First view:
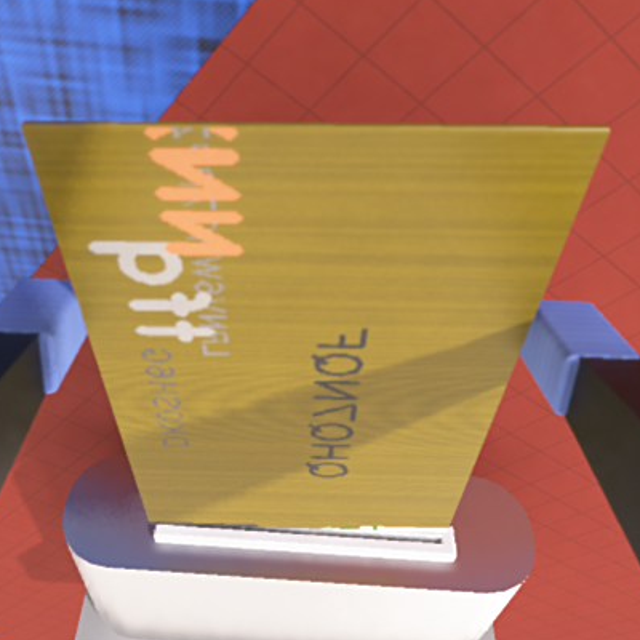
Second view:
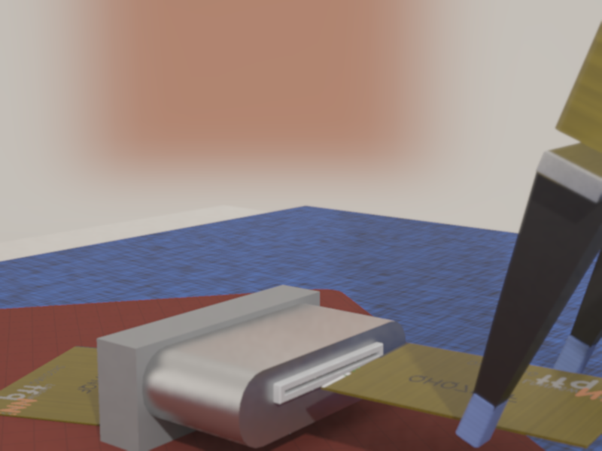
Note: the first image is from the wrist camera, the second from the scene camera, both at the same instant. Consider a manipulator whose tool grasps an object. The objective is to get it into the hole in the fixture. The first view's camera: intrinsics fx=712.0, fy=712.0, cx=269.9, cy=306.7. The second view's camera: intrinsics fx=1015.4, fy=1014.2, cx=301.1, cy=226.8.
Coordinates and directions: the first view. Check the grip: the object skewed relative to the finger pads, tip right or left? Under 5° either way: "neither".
neither
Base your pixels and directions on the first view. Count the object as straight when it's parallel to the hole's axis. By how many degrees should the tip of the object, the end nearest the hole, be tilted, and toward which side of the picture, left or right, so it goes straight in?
2° to the left
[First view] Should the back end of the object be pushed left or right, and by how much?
Right, 2°
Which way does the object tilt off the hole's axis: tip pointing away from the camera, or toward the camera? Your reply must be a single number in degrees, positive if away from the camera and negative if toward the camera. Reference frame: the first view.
1
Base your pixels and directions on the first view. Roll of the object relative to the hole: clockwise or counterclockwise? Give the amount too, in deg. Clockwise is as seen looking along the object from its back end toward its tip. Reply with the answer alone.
Counterclockwise, 1°
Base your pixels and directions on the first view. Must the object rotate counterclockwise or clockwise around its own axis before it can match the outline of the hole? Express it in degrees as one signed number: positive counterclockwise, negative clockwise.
-1
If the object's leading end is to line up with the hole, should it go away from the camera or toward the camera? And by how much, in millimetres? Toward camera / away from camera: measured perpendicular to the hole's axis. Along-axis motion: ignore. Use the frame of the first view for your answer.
Away, 5 mm
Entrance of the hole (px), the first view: x=304, y=530
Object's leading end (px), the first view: x=297, y=526
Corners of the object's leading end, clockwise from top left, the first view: x=158, y=520, x=438, y=527, x=439, y=532, x=157, y=525
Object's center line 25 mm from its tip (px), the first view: x=299, y=457
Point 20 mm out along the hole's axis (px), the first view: x=312, y=481
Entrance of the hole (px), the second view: x=335, y=372
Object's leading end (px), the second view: x=366, y=364
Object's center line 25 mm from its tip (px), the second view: x=432, y=377
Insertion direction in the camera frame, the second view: [-0.79, -0.11, 0.61]
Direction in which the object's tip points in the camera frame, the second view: [-0.81, -0.09, 0.58]
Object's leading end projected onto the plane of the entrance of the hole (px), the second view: x=338, y=357
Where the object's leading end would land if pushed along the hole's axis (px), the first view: x=294, y=551
